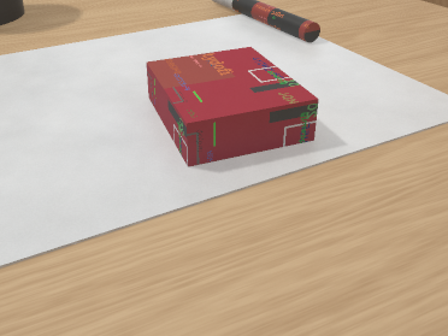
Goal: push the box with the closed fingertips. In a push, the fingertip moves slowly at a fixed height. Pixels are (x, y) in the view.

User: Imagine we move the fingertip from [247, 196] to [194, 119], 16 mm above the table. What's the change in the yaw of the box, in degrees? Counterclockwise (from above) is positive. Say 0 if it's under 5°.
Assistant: -15
